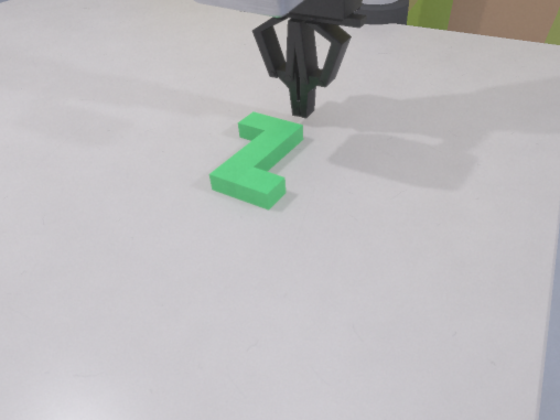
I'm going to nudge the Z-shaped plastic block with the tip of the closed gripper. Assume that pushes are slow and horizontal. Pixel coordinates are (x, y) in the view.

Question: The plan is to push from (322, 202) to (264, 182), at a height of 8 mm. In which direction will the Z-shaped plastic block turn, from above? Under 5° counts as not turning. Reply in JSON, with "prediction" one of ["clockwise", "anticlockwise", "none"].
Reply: {"prediction": "clockwise"}
